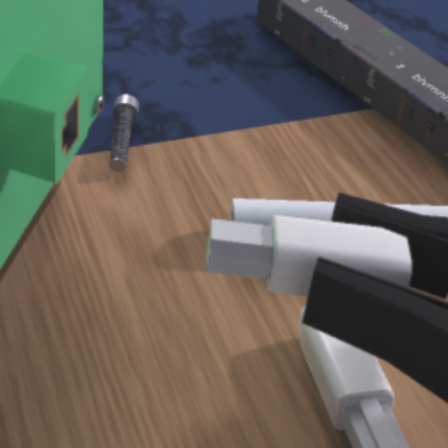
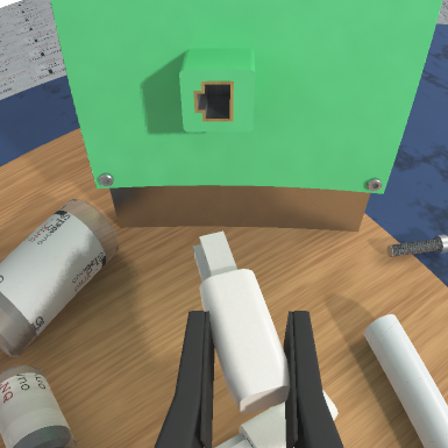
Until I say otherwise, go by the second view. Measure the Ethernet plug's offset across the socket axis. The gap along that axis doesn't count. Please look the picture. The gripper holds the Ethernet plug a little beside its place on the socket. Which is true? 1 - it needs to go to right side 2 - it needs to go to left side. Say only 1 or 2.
2
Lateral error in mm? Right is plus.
2.1 mm
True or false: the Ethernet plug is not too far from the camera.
False
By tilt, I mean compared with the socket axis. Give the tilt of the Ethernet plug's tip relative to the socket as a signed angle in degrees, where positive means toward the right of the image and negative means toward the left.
-17.4°
